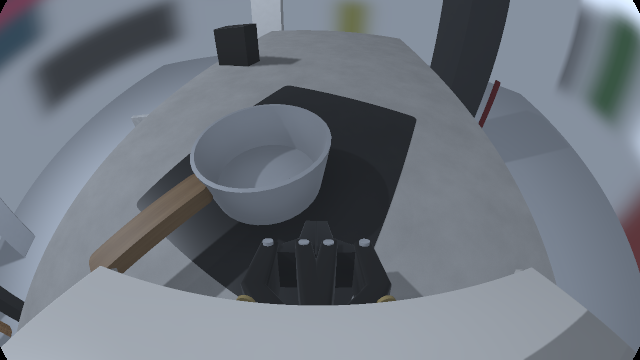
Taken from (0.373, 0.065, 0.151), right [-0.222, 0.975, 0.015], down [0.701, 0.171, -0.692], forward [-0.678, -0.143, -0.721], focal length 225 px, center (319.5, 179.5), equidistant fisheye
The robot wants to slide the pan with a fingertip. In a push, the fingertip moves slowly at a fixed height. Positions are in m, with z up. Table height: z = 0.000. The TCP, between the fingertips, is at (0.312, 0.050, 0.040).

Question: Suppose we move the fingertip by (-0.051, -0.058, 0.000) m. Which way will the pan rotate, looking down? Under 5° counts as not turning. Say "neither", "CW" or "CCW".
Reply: neither

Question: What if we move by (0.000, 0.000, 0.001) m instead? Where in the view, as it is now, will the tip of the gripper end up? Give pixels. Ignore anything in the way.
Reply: (316, 235)

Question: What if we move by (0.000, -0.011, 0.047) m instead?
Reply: (291, 173)

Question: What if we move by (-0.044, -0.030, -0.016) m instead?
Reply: (291, 188)
